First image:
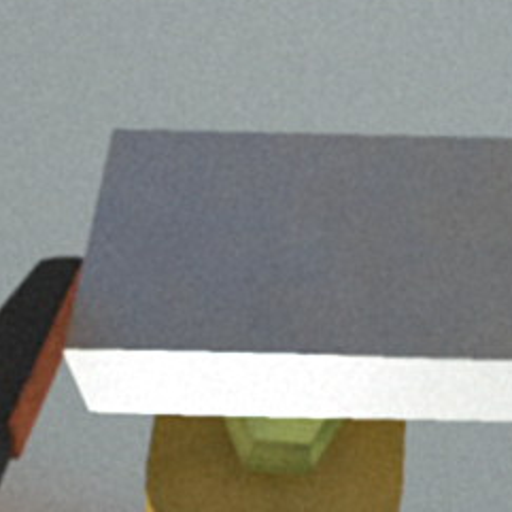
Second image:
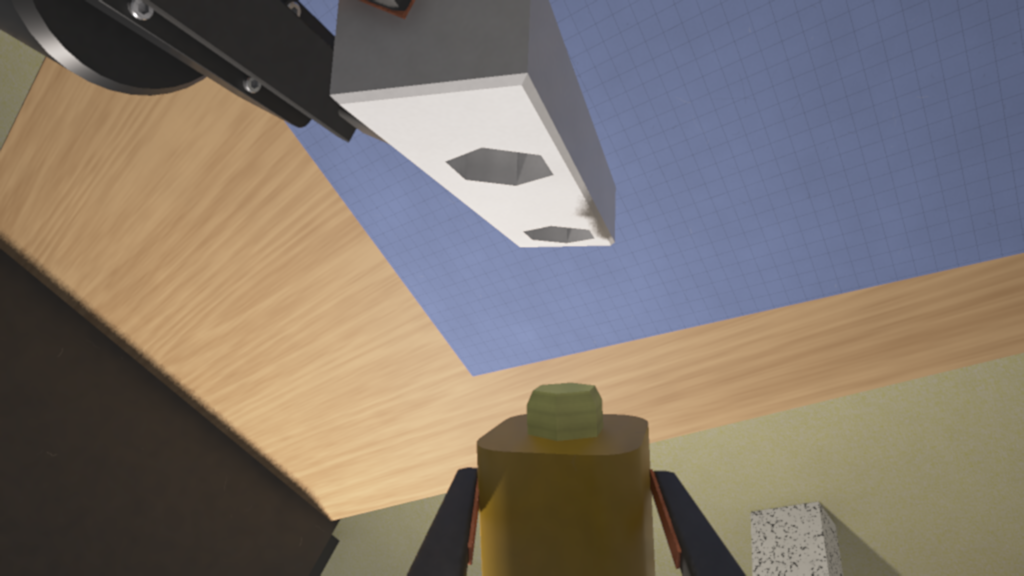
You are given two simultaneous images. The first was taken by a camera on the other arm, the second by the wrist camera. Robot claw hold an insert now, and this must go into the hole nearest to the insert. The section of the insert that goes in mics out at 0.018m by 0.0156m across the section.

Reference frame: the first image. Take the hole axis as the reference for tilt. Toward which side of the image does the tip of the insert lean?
Right

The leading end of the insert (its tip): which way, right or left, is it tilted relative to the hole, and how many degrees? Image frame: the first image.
Right, 8°

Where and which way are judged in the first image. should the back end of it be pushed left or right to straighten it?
right

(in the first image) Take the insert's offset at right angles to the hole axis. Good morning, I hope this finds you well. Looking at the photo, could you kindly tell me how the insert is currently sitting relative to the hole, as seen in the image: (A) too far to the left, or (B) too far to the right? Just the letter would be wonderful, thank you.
B

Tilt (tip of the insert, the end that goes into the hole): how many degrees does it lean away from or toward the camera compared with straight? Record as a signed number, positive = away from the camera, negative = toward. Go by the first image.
-5°

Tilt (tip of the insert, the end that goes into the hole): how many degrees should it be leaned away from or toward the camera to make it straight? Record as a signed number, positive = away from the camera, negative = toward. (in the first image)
5°

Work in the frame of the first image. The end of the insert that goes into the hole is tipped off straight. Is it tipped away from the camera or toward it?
toward

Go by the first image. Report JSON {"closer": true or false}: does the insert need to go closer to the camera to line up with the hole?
{"closer": true}

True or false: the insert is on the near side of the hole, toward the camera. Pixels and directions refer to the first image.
False
